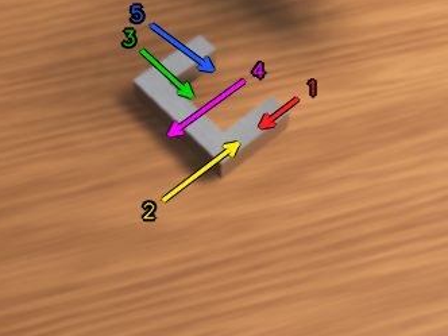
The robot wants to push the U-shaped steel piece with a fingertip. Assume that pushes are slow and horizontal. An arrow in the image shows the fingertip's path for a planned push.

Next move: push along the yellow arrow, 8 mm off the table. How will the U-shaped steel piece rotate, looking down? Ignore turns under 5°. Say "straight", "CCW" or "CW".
CCW

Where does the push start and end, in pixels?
From (164, 199) to (236, 144)
